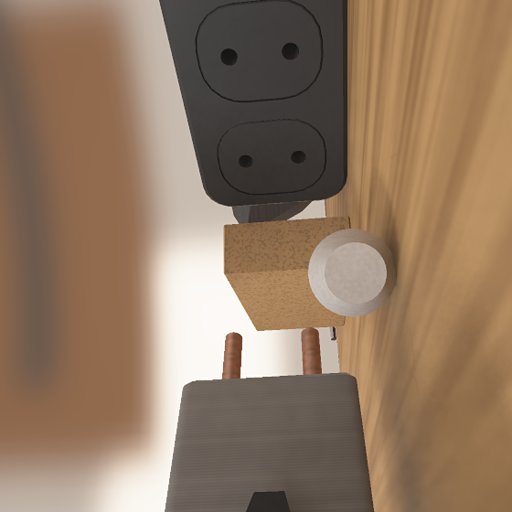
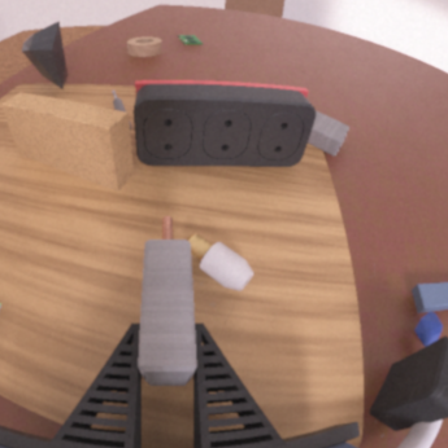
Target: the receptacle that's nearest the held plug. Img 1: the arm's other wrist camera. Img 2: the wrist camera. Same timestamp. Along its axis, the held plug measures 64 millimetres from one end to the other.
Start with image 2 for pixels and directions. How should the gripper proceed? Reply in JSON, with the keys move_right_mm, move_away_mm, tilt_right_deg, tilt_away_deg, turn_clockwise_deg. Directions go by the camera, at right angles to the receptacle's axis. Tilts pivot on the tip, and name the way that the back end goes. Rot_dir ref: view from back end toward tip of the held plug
{"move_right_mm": 0.2, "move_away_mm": -0.4, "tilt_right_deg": 0, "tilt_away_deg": 0, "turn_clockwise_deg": 0}
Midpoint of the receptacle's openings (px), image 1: (272, 159)
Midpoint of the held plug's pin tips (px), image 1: (271, 333)
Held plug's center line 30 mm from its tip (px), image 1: (271, 450)
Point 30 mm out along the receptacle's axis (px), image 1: (271, 212)
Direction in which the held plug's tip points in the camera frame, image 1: [0.00, -0.69, 0.73]
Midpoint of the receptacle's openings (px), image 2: (167, 135)
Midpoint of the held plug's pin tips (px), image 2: (167, 232)
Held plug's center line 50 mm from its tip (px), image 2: (167, 341)
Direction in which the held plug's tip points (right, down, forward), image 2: [0.00, -0.69, 0.73]
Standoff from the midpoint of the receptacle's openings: 77.7 mm
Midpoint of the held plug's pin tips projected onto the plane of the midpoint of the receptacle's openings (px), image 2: (167, 135)
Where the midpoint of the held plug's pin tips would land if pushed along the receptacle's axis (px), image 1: (273, 159)
